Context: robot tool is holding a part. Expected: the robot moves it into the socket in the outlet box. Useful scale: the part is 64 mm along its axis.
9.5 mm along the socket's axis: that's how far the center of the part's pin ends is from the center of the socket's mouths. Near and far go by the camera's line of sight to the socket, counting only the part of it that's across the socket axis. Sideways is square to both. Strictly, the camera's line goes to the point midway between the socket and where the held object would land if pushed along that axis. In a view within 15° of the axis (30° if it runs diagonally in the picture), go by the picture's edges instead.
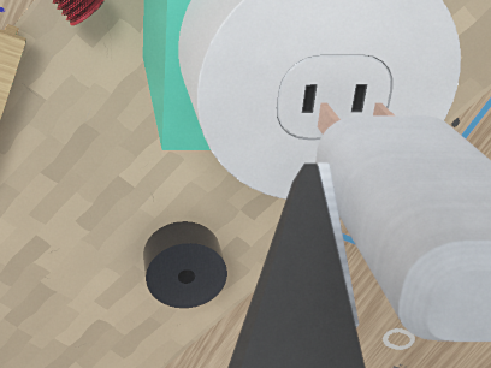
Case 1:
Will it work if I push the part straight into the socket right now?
Yes. It's lined up and straight, so guide it straight in.
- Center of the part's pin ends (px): [348, 114]
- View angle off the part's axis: 31.6°
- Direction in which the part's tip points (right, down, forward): [0.02, -0.41, 0.91]
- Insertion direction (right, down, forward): [-0.03, -0.41, 0.91]
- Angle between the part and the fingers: 37.2°
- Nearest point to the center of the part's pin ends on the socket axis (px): [349, 114]
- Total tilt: 2.5°
